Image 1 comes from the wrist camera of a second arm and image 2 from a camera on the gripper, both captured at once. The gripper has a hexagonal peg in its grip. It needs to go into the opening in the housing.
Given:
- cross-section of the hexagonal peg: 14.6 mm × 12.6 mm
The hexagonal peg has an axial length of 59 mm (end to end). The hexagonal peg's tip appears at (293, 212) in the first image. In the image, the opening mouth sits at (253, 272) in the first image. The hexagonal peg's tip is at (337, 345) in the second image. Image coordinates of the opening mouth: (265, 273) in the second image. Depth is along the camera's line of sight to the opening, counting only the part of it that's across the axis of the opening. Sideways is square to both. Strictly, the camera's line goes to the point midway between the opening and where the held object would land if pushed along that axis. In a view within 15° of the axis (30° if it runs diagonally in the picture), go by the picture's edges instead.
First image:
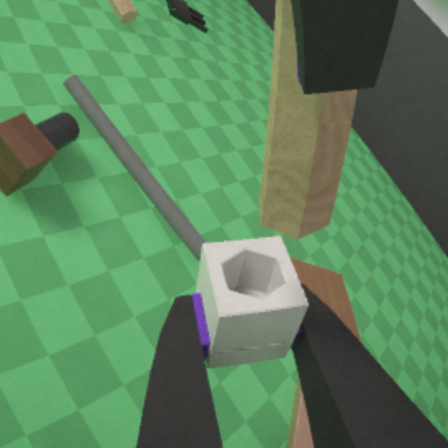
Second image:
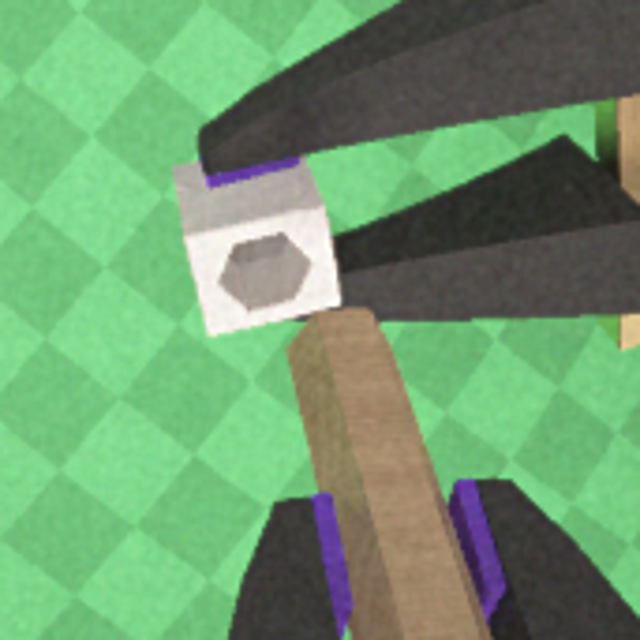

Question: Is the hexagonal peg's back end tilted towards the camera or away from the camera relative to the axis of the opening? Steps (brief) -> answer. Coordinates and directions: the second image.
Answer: If it were straight, the hexagonal peg would be seen about 40° from end-on
It's seen about 42° from end-on
Its back end leans 42 - 40 = 2° away from the camera, so its tip points towards the camera
Final answer: away
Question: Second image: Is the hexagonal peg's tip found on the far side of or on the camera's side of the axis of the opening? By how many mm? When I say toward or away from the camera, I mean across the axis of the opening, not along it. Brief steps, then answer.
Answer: The second image: tip at (337, 345), opening at (265, 273)
The first image: tip at (293, 212), opening at (253, 272)
Let g be the gap along the axis, d the offset away from the second image's camera, and s the offset to the right in the second image
s ≈ 6.8 mm
In the second image it looks 12.5 mm out along the axis: 0.57 g + 0.82 d - 0.03 s = 12.5
In the first image it looks 12.3 mm out along the axis: 0.66 g - 0.37 d - 0.65 s = 12.3
Solving: g = 24.5 mm, d = -1.5 mm
Final answer: camera's side, 1.5 mm
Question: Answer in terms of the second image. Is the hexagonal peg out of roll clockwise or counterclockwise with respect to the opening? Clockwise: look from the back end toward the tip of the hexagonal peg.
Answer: clockwise
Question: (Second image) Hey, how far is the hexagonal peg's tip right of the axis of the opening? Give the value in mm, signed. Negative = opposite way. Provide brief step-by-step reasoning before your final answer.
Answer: Tip at (337, 345), opening at (265, 273)
Gap along the axis ≈ 24.4 mm
Pushed straight in, it lands at (305, 252)
Its miss has a component of 43.9 px right
Scale that way ≈ 6.43 px/mm
Offset = 43.9 / 6.43 = 6.8 mm
Final answer: 6.8
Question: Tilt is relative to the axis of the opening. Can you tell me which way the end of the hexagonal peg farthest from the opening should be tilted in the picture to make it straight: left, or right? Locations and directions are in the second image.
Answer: Right
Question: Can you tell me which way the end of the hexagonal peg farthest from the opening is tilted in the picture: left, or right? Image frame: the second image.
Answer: Left
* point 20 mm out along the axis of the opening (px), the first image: (269, 207)
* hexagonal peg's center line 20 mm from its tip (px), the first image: (308, 119)
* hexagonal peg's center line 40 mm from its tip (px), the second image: (402, 571)
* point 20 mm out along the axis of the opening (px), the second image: (287, 349)
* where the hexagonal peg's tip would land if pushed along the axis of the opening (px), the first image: (270, 293)
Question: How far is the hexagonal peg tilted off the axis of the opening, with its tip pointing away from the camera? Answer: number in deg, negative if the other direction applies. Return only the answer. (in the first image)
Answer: 0
